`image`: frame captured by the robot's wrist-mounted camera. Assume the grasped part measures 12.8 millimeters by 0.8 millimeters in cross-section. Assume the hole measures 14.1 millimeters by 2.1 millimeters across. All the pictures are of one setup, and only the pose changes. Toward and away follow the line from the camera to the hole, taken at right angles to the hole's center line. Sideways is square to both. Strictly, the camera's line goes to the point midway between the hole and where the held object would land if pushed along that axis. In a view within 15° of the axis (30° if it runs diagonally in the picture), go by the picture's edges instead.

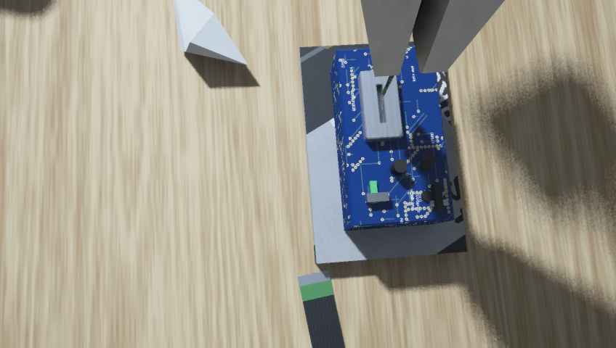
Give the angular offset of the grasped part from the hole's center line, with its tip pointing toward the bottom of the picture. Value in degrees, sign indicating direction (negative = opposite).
4

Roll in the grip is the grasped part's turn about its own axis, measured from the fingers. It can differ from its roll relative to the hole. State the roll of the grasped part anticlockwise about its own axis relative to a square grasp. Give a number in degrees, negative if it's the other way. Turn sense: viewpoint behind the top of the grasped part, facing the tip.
-32

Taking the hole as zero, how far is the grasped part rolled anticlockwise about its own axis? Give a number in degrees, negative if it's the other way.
-32

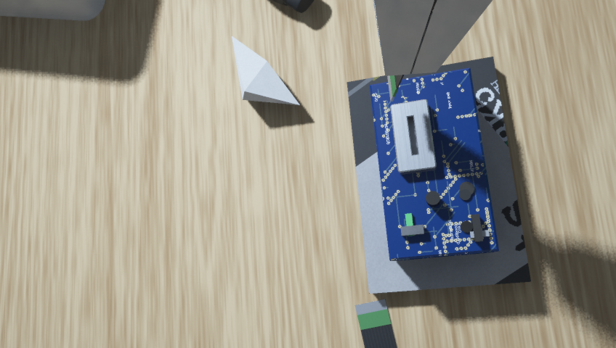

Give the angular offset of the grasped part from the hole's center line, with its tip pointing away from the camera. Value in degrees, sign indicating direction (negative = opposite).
0

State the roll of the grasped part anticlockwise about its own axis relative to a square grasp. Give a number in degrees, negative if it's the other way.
0

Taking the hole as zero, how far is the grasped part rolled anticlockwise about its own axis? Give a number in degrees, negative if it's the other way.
0

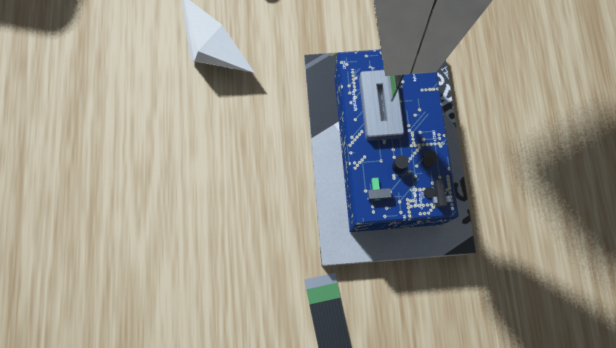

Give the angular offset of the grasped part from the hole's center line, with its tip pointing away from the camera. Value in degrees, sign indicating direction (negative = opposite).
0

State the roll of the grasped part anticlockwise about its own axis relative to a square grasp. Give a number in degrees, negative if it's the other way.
0

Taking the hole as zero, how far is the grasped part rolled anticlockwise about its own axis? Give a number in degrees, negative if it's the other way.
0

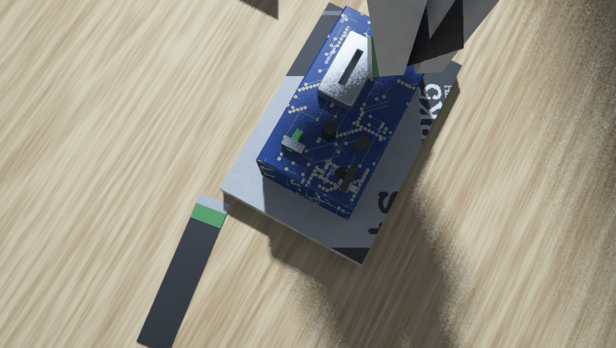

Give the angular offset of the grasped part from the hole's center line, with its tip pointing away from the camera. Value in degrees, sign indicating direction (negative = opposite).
15

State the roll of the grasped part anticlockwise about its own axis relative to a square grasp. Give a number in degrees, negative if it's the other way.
-2

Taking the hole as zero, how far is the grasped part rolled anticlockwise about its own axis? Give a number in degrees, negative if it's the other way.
33

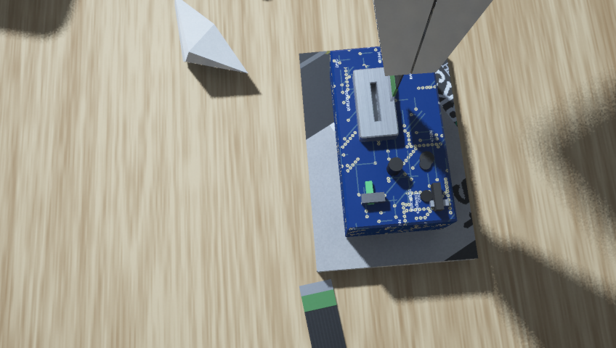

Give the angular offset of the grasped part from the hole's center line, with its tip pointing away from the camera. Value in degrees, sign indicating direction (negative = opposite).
-1

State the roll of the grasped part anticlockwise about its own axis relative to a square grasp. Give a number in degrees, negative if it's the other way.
-1

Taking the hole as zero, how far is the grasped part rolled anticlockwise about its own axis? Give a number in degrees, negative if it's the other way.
-1

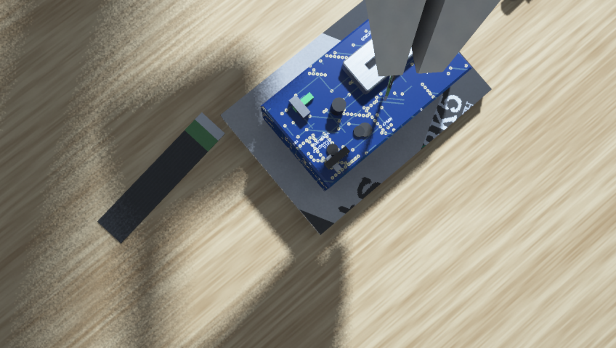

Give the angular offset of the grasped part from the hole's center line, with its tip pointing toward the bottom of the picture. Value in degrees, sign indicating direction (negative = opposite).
8

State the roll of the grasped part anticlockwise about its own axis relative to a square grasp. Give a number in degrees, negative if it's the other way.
-20

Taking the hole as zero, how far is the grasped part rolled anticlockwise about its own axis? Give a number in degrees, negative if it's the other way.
34
